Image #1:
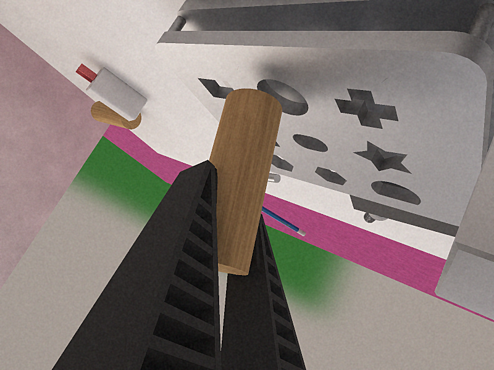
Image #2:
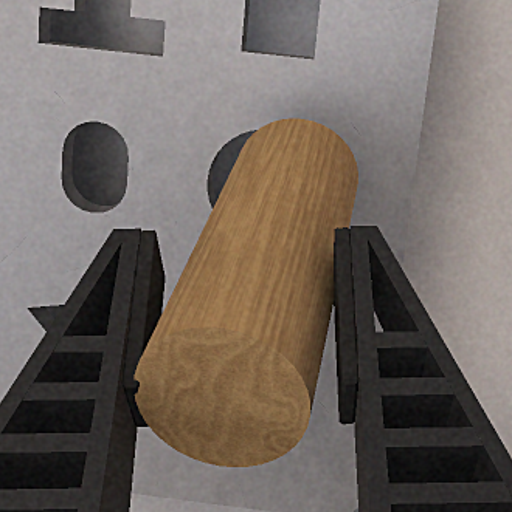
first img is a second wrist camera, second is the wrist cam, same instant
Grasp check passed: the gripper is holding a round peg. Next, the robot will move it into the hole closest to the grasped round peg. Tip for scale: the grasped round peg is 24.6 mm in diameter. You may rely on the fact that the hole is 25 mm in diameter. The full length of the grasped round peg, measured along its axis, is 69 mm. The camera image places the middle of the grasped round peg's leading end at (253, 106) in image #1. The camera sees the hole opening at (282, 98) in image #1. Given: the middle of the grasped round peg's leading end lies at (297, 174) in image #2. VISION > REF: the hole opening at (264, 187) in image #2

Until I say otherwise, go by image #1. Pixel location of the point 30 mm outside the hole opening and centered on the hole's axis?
(250, 155)

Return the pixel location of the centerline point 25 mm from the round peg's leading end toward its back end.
(241, 158)

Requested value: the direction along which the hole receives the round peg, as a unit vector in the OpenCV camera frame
[0.46, -0.86, 0.22]

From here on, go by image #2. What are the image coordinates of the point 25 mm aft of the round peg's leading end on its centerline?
(276, 237)

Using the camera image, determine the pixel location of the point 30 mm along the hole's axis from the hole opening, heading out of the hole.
(246, 219)

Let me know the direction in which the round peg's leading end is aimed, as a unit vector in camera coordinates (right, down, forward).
[0.14, -0.49, 0.86]

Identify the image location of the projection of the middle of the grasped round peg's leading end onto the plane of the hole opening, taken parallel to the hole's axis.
(301, 165)

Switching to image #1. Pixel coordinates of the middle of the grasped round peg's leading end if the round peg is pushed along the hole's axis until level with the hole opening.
(265, 86)

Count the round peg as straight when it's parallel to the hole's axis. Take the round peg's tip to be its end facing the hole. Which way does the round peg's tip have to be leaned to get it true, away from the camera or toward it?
Toward

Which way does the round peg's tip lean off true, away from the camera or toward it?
Away

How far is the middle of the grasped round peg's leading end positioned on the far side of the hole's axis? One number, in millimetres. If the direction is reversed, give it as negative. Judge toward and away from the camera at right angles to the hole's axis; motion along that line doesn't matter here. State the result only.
-1.7

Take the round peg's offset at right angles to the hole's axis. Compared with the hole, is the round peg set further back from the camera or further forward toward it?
Further forward

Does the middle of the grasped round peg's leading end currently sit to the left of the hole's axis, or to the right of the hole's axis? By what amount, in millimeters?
Left, 9.0 mm

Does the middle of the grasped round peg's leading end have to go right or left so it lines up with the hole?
Right
